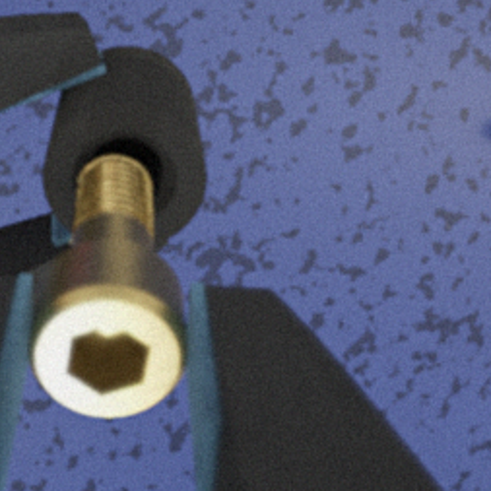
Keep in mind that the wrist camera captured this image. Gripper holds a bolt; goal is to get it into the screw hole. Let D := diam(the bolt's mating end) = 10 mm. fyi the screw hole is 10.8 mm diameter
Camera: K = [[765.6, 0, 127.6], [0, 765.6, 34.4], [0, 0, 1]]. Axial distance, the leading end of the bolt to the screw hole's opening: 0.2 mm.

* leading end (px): (114, 186)
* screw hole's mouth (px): (124, 179)
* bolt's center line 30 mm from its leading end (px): (108, 344)
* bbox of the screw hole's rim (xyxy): [84, 143, 164, 214]
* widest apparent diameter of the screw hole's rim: 80 px
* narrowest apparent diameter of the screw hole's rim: 70 px
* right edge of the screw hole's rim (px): (164, 181)
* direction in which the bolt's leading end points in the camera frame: [0.00, -0.33, 0.94]
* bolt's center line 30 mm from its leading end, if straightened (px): (106, 343)
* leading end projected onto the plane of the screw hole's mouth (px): (114, 185)

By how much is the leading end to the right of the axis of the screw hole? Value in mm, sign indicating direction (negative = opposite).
-1.3

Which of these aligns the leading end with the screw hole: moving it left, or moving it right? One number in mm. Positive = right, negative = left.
1.3

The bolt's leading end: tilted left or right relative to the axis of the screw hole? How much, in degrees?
0 deg

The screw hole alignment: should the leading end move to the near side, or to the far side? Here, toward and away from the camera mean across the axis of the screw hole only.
near side

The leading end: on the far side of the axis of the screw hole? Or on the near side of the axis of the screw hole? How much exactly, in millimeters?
far side, 1.0 mm
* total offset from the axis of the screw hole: 1.6 mm
